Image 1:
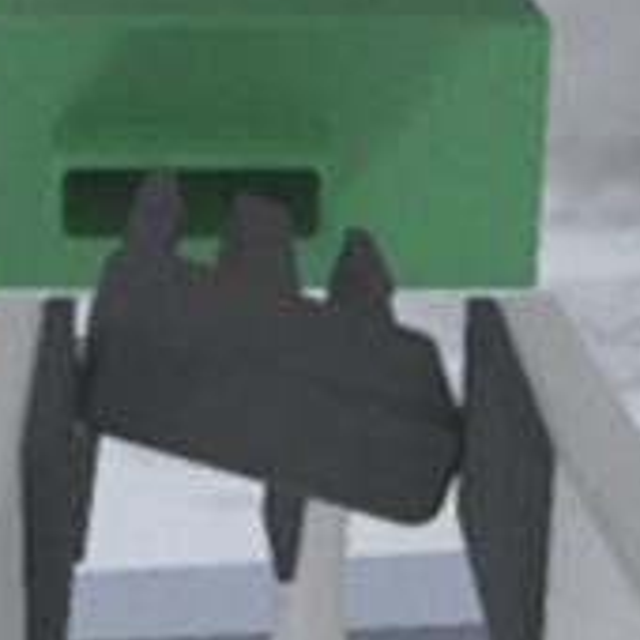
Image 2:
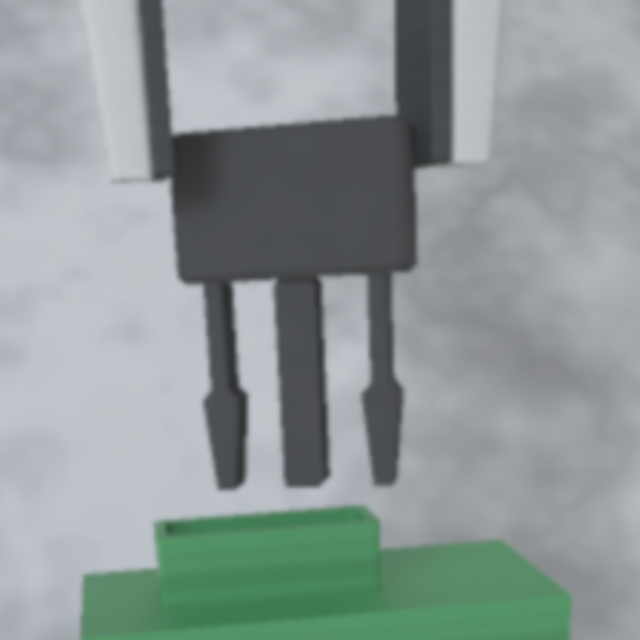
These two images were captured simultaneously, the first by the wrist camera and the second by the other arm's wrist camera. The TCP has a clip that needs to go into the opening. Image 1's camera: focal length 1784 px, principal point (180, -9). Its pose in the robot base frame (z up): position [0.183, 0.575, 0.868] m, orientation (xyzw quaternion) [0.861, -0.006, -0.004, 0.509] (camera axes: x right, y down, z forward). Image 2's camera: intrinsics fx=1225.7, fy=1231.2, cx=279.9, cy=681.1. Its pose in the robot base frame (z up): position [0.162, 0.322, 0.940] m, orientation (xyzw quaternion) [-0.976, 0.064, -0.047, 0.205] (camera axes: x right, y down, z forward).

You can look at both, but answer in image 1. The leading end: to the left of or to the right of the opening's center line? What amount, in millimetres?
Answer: right, 5.9 mm

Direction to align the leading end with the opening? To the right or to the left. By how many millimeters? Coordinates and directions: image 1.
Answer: left, 5.9 mm

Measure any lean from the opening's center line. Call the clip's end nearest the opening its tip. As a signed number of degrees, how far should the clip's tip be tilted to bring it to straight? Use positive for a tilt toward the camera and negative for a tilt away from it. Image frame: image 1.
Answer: +3°

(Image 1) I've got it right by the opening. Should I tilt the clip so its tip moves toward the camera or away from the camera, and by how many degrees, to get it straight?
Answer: Tip toward the camera, 3°

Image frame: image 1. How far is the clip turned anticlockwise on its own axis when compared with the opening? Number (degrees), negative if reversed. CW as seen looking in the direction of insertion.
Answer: -18

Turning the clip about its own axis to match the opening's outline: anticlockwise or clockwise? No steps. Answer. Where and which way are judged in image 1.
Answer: anticlockwise

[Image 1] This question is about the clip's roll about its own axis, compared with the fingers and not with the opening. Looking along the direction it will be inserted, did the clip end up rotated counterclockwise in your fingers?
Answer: No

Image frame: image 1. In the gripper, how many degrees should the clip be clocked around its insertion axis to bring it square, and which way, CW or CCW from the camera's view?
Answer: 18° CCW

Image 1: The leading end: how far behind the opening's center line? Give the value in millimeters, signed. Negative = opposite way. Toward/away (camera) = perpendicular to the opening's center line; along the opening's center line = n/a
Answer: 1.2
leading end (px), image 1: (251, 230)
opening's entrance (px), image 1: (191, 203)
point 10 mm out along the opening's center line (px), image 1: (191, 243)
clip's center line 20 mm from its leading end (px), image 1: (259, 309)
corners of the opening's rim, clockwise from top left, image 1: (60, 167), (322, 167), (320, 239), (61, 239)
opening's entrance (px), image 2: (264, 521)
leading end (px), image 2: (308, 484)
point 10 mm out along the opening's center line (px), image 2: (260, 445)
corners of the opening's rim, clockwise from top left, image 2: (163, 522), (356, 507), (368, 520), (166, 536)
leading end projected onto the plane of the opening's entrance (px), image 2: (309, 519)
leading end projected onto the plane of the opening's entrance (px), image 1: (249, 211)
